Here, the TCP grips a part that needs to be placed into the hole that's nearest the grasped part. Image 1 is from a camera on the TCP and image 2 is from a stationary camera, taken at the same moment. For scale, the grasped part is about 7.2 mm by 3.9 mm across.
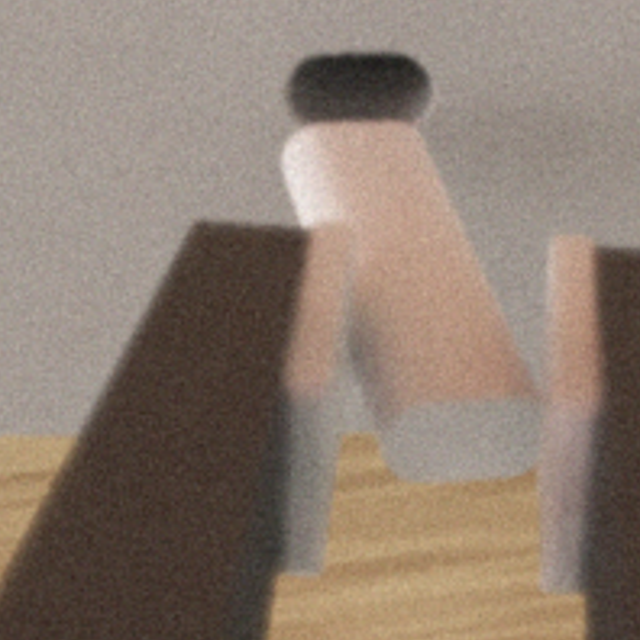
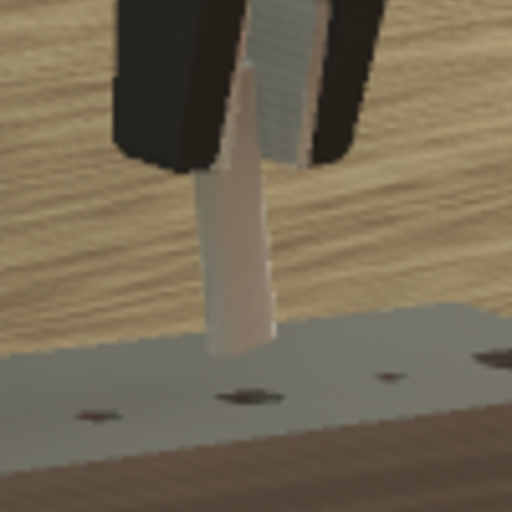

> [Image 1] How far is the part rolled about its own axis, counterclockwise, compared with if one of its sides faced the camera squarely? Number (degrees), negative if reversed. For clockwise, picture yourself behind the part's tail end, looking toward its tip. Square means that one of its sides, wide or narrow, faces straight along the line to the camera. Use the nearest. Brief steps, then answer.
Across its tip, its midline runs from (283, 159) to (423, 154)
Square to the camera, that would run from (288, 183) to (419, 130)
So it's rolled about 22° clockwise
Final answer: -22

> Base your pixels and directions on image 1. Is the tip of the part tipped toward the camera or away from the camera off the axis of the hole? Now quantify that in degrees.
2° toward

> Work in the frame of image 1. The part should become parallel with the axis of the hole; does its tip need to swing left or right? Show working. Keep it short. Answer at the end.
Tip at (354, 157)
20 mm back along its center line: (437, 363)
If it were straight, that would be at (324, 338)
The difference has a component of 116.0 px right
At about 23.29 px/mm, that's 116.0 / 23.29 = 5.0 mm
Its tail end leans asin(5.0 / 20) = 14° that way, so its tip points left
Final answer: right

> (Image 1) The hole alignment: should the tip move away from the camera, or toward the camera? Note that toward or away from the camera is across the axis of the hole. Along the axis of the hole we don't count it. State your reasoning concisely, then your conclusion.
Image 1: tip at (354, 157), hole at (360, 92)
Image 2: tip at (242, 343), hole at (248, 396)
Let g be the gap along the axis, d the offset away from image 1's camera, and s the offset to the right in image 1
s ≈ 0.2 mm
In image 1 it looks 3.2 mm out along the axis: 0.37 g + 0.93 d = 3.2
In image 2 it looks 4.7 mm out along the axis: 0.98 g + 0.17 d - 0.14 s = 4.7
Solving: g = 4.5 mm, d = 1.6 mm
Final answer: toward

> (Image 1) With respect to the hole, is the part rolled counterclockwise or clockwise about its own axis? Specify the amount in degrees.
5° clockwise

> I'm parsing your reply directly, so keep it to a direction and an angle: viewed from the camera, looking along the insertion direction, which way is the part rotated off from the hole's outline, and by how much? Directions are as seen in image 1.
clockwise 5°
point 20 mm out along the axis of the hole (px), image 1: (333, 257)
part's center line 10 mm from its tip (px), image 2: (233, 239)
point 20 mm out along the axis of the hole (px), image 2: (278, 182)
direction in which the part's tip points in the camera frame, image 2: [0.10, 0.91, 0.41]
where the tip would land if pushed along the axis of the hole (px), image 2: (235, 391)
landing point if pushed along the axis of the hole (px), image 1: (359, 122)

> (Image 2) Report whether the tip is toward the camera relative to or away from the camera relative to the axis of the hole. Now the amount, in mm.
1.1 mm away

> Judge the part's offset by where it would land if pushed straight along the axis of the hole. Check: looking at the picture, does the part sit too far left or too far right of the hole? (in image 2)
Too far left

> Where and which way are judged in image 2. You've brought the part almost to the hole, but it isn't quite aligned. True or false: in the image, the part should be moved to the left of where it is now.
False
